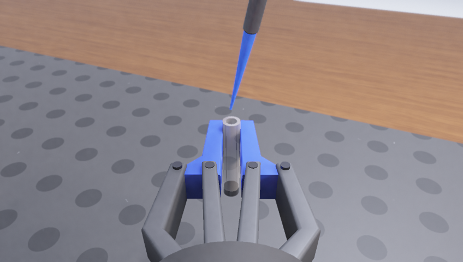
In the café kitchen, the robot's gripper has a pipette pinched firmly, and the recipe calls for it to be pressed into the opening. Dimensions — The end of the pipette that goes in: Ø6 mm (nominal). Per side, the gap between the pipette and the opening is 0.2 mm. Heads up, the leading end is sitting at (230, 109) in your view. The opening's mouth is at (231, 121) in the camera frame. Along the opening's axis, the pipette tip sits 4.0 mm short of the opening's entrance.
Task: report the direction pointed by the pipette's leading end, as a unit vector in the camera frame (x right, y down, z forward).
[-0.19, 0.69, 0.70]
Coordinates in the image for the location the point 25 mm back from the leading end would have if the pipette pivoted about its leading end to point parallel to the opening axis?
(230, 67)
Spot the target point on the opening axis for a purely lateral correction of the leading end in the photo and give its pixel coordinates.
(231, 115)
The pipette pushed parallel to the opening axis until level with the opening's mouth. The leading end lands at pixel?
(230, 115)
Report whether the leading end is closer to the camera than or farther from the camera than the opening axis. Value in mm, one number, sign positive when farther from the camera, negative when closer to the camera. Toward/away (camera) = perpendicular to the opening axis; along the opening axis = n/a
+6.5
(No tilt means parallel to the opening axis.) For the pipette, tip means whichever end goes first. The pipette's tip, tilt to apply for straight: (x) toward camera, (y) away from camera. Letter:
x
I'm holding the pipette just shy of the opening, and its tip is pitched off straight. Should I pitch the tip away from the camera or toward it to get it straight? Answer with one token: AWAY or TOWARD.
TOWARD
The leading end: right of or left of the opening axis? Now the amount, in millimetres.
0.5 mm left
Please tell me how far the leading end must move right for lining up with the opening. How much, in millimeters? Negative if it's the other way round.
+0.5
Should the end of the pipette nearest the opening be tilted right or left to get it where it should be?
right
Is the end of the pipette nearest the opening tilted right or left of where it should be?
left
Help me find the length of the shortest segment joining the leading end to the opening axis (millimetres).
6.5
